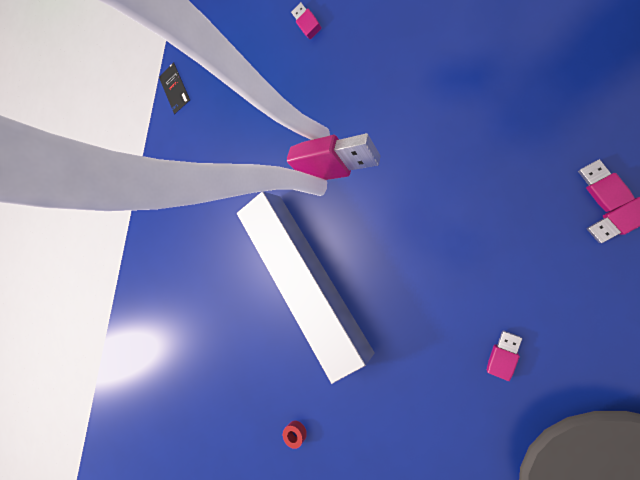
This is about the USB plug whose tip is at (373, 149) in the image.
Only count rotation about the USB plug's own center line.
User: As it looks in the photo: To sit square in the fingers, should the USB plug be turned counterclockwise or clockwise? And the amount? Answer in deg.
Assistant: Counterclockwise, 24.8°
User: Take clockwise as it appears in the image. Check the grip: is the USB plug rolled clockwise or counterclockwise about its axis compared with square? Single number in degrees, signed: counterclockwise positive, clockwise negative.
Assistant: -24.8
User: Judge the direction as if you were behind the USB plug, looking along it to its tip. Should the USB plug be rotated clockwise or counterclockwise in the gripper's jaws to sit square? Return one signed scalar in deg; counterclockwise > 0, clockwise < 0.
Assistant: -24.8
